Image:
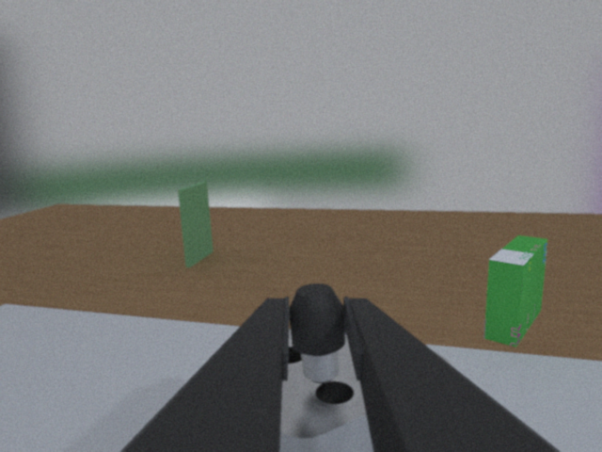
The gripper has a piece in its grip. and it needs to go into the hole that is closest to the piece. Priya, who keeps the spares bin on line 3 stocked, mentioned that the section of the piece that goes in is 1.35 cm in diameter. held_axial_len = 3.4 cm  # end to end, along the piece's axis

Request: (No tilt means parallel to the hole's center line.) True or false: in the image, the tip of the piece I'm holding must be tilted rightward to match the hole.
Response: False
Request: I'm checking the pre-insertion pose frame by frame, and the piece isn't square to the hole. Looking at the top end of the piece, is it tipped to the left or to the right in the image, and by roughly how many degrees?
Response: To the left, about 2.8°
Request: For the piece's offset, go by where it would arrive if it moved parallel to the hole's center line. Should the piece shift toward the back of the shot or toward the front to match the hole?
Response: Toward the front
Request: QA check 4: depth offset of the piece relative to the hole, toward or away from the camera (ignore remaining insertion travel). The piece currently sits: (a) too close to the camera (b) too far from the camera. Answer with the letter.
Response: b
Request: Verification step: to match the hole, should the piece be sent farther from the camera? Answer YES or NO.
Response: NO
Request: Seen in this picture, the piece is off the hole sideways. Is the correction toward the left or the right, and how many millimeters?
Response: Toward the right, 4.6 mm
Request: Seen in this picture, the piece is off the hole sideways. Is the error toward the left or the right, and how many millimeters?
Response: Toward the left, 4.6 mm
